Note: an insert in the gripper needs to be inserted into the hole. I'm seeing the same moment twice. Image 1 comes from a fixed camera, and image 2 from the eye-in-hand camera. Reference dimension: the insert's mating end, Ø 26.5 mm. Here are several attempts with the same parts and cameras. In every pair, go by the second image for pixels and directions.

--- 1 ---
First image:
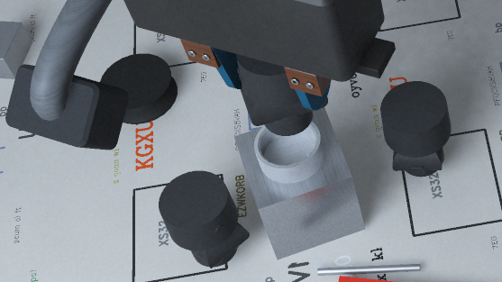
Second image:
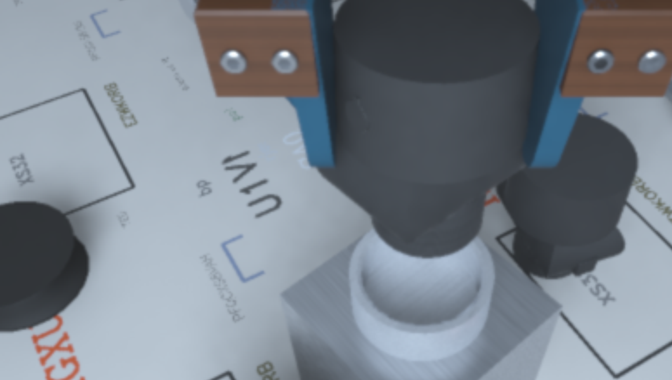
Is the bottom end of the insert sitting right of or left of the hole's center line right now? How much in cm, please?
right, 0.05 cm
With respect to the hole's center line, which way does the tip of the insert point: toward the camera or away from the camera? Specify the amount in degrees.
toward, 5.5°
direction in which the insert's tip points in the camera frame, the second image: [0.00, 0.65, 0.76]

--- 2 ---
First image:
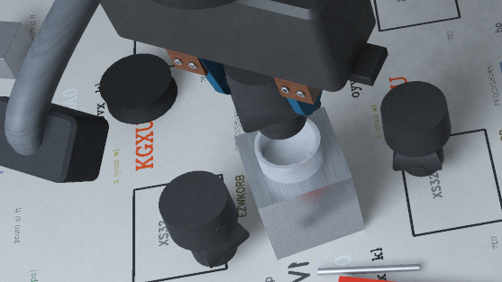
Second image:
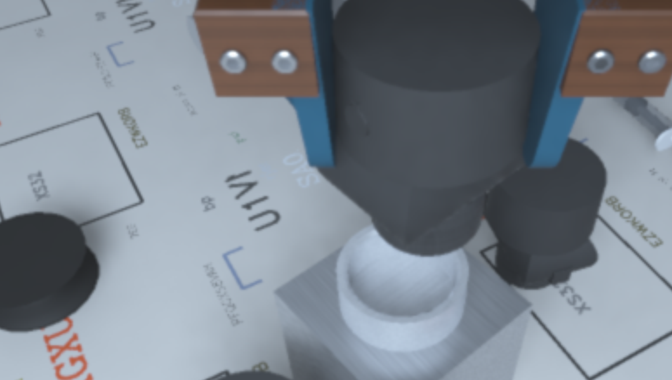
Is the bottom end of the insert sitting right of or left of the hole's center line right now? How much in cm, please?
right, 0.56 cm
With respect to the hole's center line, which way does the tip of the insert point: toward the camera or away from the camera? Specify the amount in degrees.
0.0°
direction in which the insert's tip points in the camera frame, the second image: [0.00, 0.62, 0.79]

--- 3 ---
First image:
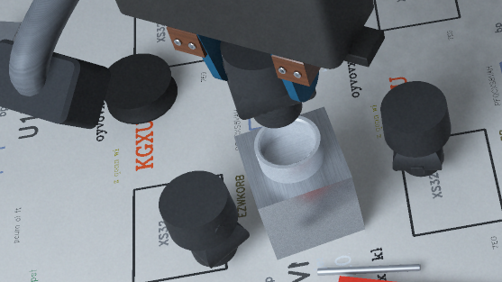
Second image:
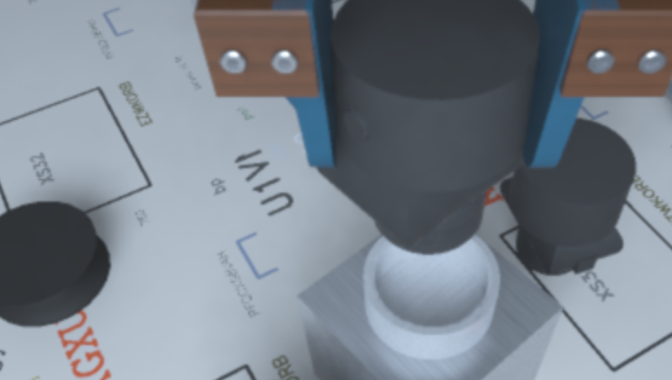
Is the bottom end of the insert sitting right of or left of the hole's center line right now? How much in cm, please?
left, 0.21 cm
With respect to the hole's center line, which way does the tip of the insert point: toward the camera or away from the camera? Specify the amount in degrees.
toward, 2.5°
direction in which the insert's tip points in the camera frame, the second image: [0.01, 0.58, 0.81]

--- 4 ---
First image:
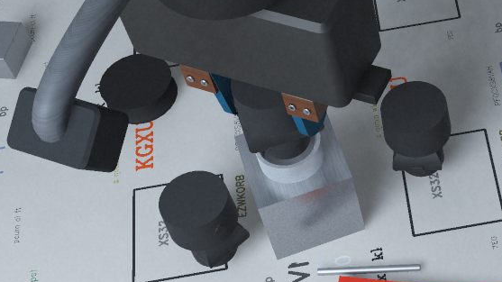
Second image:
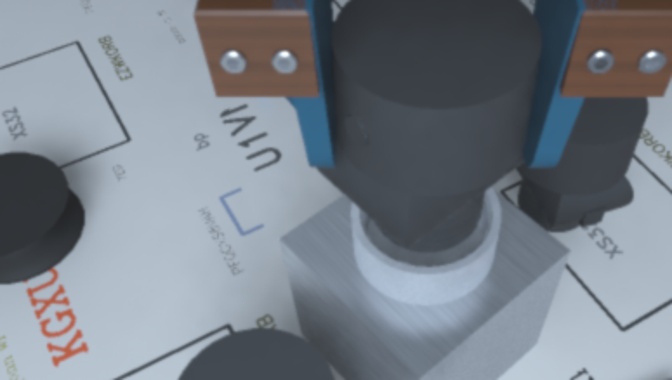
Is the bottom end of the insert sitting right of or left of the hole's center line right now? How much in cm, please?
0.00 cm
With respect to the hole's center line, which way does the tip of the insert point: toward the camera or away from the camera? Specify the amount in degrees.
0.0°
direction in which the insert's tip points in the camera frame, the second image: [0.00, 0.55, 0.84]
